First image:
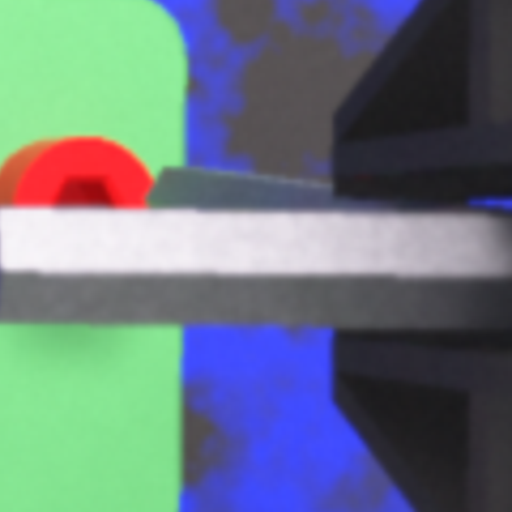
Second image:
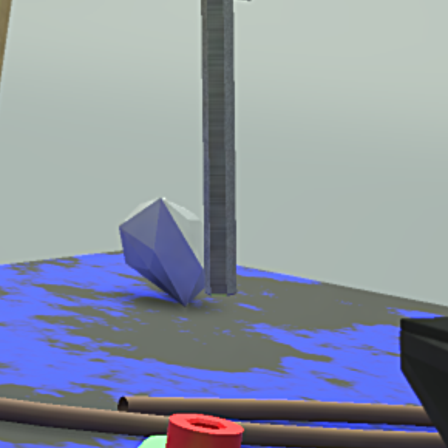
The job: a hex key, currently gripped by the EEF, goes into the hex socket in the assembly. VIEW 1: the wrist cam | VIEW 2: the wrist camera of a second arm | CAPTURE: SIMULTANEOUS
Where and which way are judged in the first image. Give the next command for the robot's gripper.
Swing the hex key's tail end 2° up in the image and 9° away from the camera, pivoting on its tip. Move the hex key 1.4 mm down in the image and 1.1 mm away from the camera. Then push it straight in.
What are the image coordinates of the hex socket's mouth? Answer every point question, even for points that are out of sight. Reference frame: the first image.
[87, 214]
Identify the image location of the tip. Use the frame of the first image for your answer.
[179, 199]
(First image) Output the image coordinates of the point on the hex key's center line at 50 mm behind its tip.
[382, 238]
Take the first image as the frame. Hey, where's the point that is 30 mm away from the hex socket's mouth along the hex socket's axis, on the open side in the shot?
[225, 219]
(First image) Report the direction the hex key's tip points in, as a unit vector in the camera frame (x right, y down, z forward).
[-0.10, -0.07, 0.99]
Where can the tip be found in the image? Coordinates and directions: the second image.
[220, 294]
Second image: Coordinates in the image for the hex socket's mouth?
[206, 423]
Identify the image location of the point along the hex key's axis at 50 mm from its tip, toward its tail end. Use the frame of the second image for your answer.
[217, 20]
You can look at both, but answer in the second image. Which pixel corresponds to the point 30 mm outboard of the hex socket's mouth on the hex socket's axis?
[230, 261]
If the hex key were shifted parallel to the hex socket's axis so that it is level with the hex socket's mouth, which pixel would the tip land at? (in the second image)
[201, 421]
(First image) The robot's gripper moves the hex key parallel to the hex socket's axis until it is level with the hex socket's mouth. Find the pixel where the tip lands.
[76, 198]
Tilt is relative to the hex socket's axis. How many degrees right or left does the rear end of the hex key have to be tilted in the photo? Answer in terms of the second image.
9° right.
